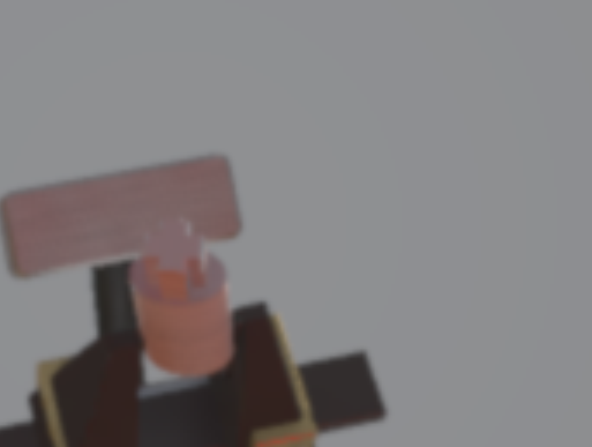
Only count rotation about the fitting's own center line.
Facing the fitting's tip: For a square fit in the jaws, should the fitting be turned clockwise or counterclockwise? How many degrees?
counterclockwise, 18 deg
